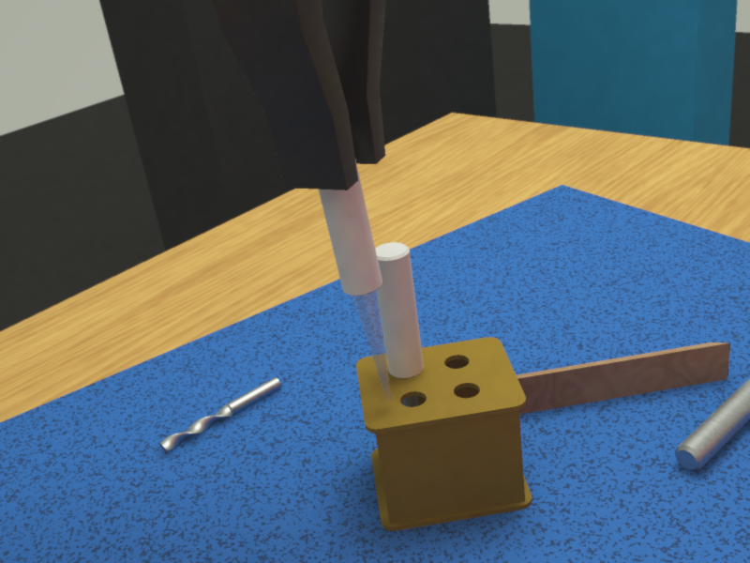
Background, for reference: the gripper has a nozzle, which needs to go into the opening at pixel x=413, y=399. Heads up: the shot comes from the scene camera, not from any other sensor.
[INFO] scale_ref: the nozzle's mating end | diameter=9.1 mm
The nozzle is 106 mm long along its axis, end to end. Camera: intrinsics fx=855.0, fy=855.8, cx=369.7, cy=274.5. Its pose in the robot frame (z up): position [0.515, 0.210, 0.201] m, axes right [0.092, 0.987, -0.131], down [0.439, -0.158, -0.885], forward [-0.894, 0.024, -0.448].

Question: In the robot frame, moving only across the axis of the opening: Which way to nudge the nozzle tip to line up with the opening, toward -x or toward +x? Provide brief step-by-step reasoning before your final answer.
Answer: Move to the right ≈ 9.5 mm, along [0.04, 1.00, 0.00]
Move away from the viewer ≈ 4.1 mm, along [-1.00, 0.04, 0.00]
x: 9.5 × 0.04 + 4.1 × -1.0 = -3.7 mm
Final answer: -x
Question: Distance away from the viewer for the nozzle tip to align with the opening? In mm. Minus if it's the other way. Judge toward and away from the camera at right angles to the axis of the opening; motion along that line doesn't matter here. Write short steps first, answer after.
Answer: Tip at (389, 399), opening at (413, 399)
Gap along the axis ≈ 4.2 mm
Pushed straight in, it lands at (390, 408)
Its miss has a component of 6.1 px toward the viewer
Scale that way ≈ 1.48 px/mm
Offset = 6.1 / 1.48 = 4.1 mm
Final answer: 4.1
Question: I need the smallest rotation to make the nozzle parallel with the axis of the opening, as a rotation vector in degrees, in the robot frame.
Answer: [-4, 3, 0]
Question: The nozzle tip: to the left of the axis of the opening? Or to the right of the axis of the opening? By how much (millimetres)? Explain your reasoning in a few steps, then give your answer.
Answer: Tip at (389, 399), opening at (413, 399)
Gap along the axis ≈ 4.2 mm
Pushed straight in, it lands at (390, 408)
Its miss has a component of 23.9 px to the left
Scale that way ≈ 2.53 px/mm
Offset = 23.9 / 2.53 = 9.4 mm
Final answer: left, 9.4 mm
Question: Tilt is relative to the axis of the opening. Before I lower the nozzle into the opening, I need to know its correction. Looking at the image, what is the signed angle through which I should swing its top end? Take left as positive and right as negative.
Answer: -4°
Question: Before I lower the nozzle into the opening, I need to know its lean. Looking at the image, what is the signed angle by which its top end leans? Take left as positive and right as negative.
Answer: 4°
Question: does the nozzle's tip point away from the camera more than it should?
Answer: no
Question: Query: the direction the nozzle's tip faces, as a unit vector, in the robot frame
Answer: [0.04, 0.07, -1.00]
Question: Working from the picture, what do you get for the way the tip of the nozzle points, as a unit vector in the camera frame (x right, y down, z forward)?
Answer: [0.20, 0.89, 0.41]
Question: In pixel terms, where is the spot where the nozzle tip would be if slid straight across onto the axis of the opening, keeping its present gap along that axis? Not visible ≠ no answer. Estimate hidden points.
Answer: (412, 390)
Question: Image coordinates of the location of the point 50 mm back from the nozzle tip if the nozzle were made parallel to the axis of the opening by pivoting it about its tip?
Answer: (372, 287)
